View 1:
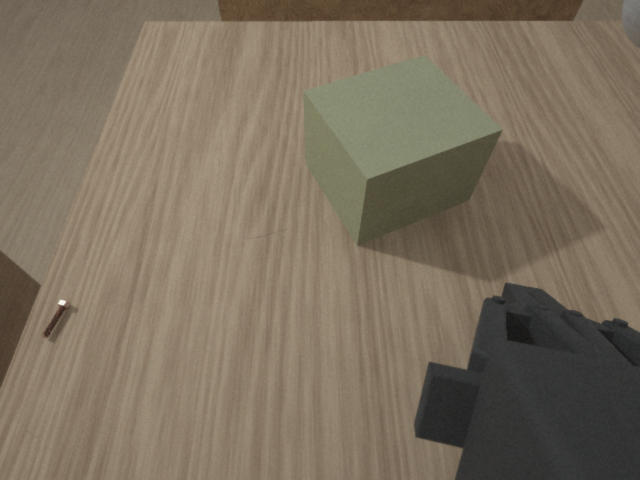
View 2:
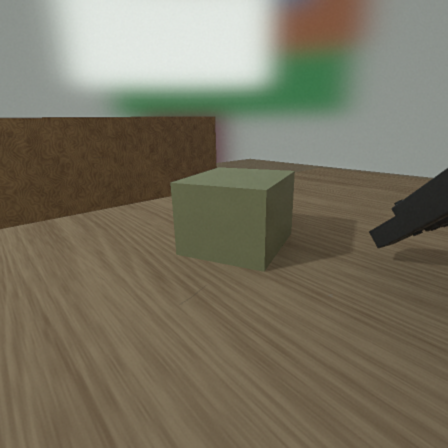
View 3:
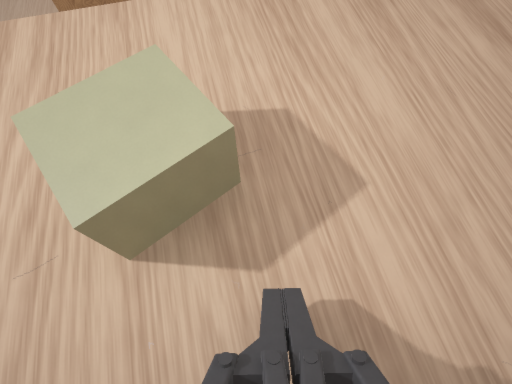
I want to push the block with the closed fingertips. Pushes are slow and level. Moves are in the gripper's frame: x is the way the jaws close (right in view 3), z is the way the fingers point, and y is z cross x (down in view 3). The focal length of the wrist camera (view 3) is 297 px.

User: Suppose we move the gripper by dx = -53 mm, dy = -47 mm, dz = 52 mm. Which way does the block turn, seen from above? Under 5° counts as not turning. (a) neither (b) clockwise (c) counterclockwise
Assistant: c

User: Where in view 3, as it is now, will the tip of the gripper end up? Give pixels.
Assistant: [175, 162]
